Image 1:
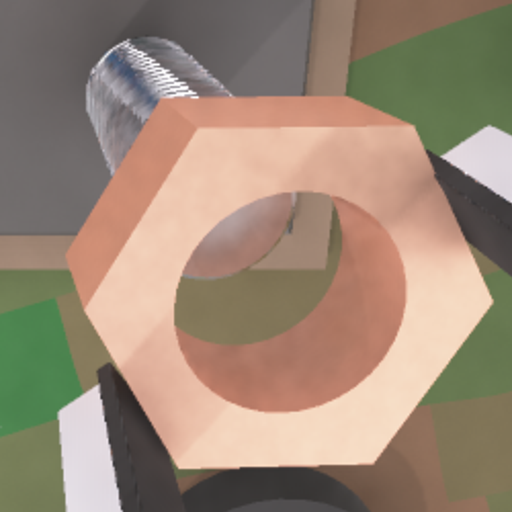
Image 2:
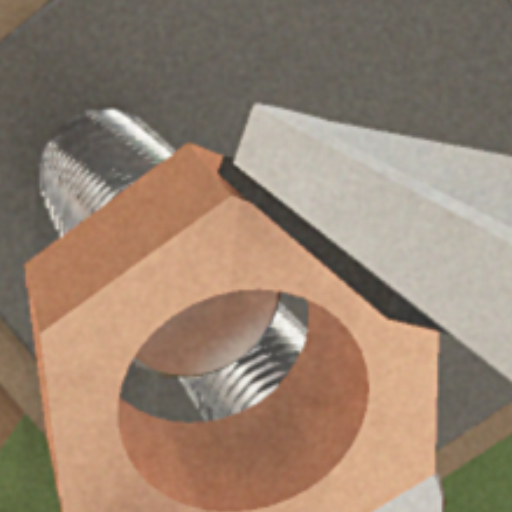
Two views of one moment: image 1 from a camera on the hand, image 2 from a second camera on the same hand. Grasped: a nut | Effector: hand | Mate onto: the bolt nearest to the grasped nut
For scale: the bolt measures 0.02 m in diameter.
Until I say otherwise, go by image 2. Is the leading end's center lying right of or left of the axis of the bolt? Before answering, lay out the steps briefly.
Leading end at (199, 327), bolt at (192, 296)
Gap along the axis ≈ 11.8 mm
Pushed straight on, it lands at (173, 290)
Its miss has a component of 19.7 px left
Scale that way ≈ 9.36 px/mm
Offset = 19.7 / 9.36 = 2.1 mm
Answer: left
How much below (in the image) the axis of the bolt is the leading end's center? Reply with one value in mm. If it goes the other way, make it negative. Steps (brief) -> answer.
Leading end at (199, 327), bolt at (192, 296)
Gap along the axis ≈ 11.8 mm
Pushed straight on, it lands at (173, 290)
Its miss has a component of 6.4 px up in the image
Scale that way ≈ 8.97 px/mm
Offset = 6.4 / 8.97 = 0.7 mm
Answer: -0.7
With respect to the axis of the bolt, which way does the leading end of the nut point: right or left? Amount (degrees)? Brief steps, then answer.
Leading end at (199, 327)
10 mm back along its center line: (223, 370)
If it were straight, that would be at (225, 364)
The difference has a component of 1.7 px left
At about 11.17 px/mm, that's 1.7 / 11.17 = 0.2 mm
Its back end leans asin(0.2 / 10) = 1° that way, so its leading end points right
Answer: 1 deg right
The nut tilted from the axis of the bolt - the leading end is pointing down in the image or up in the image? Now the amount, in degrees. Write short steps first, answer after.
Leading end at (199, 327)
10 mm back along its center line: (223, 370)
If it were straight, that would be at (225, 364)
The difference has a component of 6.3 px down in the image
At about 10.46 px/mm, that's 6.3 / 10.46 = 0.6 mm
Its back end leans asin(0.6 / 10) = 3° that way, so its leading end points up in the image
Answer: 3 deg up
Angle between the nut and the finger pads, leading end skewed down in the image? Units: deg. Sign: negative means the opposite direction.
-4
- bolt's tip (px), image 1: (212, 202)
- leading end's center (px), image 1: (242, 251)
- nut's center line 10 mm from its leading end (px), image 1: (268, 281)
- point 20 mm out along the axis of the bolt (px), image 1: (248, 260)
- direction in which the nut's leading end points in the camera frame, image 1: [-0.05, -0.33, 0.94]
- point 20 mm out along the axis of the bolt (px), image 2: (242, 364)
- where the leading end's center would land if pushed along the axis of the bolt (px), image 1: (221, 217)
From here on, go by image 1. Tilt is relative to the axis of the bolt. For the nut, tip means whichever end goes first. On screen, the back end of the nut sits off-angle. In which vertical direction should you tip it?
Down
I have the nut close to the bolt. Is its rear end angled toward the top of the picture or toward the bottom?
Top
